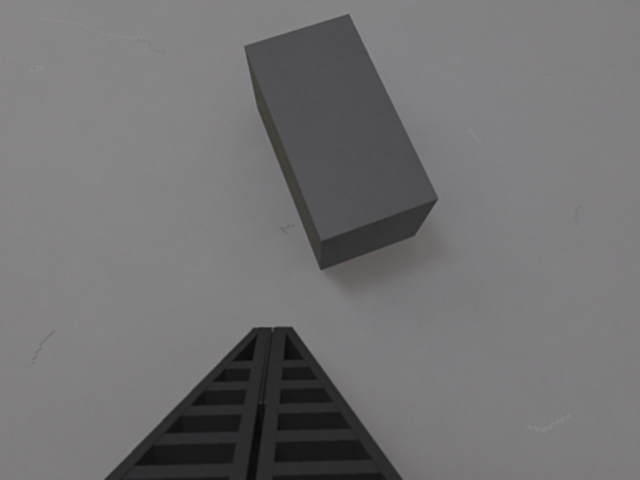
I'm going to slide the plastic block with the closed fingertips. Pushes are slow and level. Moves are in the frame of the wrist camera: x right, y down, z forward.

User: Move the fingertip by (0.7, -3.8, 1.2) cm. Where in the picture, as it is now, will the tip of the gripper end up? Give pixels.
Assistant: (305, 196)

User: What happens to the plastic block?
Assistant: It slides, and turns counterclockwise by about 15° (seen from above).

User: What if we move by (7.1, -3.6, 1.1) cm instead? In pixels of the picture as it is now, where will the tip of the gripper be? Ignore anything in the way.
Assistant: (552, 204)
